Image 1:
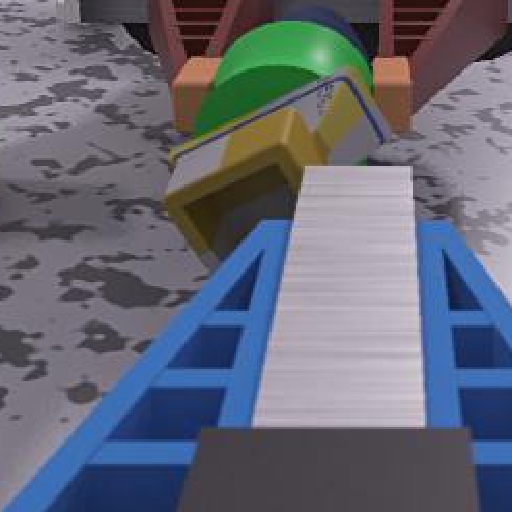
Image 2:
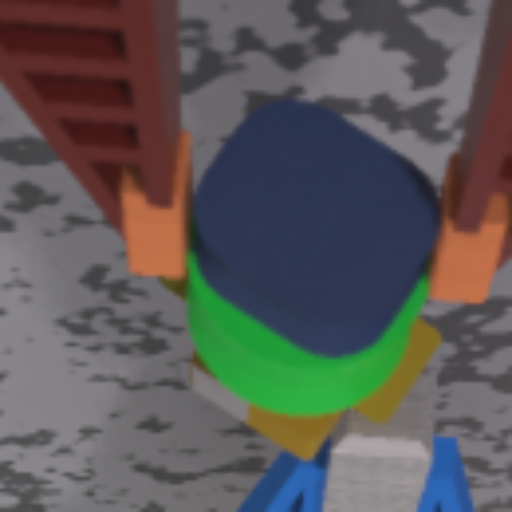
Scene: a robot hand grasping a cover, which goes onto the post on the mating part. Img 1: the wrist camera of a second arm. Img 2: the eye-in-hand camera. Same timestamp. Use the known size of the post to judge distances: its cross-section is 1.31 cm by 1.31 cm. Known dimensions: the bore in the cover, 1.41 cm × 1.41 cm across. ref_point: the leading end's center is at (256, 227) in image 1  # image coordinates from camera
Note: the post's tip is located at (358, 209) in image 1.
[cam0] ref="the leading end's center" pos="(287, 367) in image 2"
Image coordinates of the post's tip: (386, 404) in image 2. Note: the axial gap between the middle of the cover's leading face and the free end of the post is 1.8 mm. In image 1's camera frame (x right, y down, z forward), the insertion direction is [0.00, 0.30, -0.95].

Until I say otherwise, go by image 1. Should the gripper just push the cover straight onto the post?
Not yet. Swing the cover's rear end 7° further from the camera, pivoting on its leading end. Twist it 28° anticlockwise, as seen from its rear end. Shift the cover 12.4 mm to the right and 5.6 mm nearer to the camera. Then slide it straight on.
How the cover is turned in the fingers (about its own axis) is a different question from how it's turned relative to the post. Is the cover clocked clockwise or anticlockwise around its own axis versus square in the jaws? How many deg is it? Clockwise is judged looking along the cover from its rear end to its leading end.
28° clockwise
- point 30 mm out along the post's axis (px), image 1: (363, 134)
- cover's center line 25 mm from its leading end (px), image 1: (280, 142)
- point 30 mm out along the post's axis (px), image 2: (409, 300)
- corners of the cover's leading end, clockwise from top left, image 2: (267, 271), (387, 348), (308, 465), (187, 386)
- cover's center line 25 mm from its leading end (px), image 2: (299, 304)
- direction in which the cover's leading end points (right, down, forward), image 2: [0.00, 0.14, 0.99]
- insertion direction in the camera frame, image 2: [0.02, 0.27, 0.96]
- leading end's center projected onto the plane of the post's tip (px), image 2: (287, 372)
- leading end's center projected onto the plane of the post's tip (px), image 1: (255, 232)
